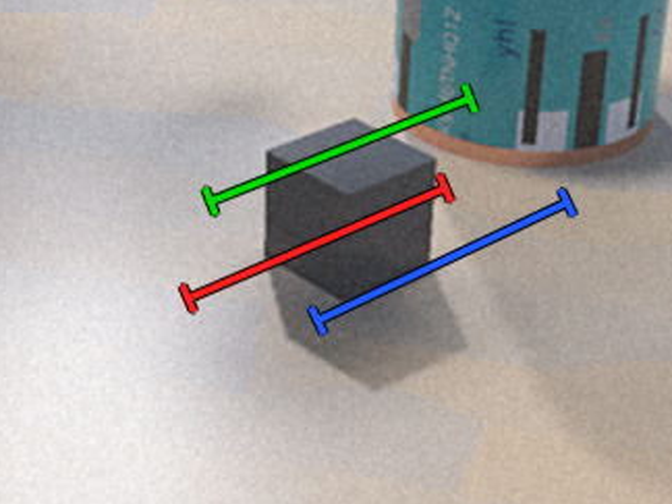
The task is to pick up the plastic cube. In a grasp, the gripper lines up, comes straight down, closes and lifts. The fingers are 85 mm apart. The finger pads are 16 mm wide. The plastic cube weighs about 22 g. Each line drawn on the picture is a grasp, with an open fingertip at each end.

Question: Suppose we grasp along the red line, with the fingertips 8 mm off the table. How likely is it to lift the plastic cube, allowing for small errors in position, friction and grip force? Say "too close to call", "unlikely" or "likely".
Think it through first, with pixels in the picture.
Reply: Open fingertips: (188, 298) and (445, 188)
Way in: clear.
The fingers overlap it by 21 mm from their tips.
Width at the pads: 29 mm
Once gripped, the pads press on it head-on.
Weight: about 22 g
Center of mass: (348, 208), 1 mm horizontally from the middle of where it's gripped
The pads can hold that.
Answer: likely
